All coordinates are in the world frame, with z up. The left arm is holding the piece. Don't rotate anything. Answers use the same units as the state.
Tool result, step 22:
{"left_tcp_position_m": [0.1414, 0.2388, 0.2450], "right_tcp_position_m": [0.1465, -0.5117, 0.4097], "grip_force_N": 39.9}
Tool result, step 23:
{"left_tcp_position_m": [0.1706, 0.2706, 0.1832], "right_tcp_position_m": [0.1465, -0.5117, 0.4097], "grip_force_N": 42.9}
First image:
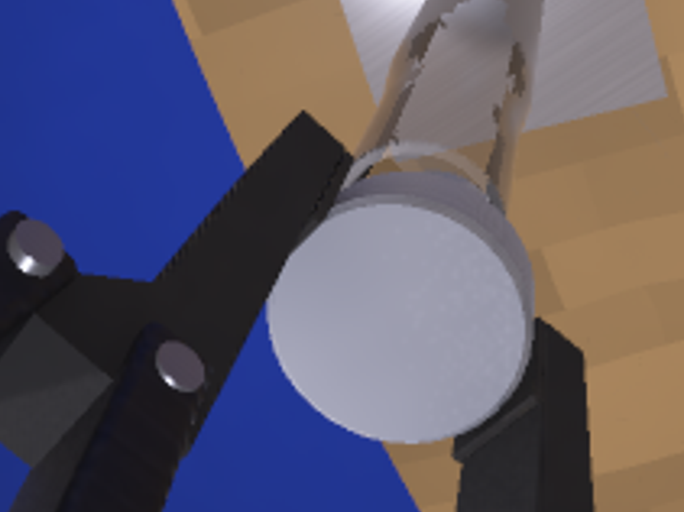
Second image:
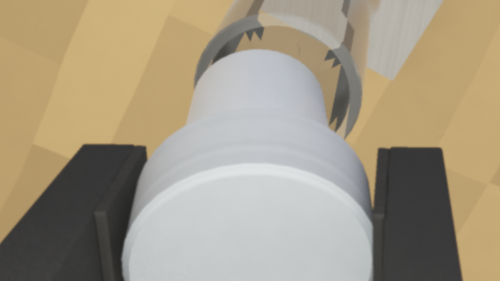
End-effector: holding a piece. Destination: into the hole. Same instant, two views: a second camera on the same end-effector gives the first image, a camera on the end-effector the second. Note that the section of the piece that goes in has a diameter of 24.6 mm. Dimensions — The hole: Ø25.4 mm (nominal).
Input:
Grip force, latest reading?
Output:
42.9 N

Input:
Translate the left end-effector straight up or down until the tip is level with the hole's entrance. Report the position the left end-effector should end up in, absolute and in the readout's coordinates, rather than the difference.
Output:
[0.1706, 0.2706, 0.1808]

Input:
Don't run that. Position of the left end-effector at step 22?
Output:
[0.1414, 0.2388, 0.2450]
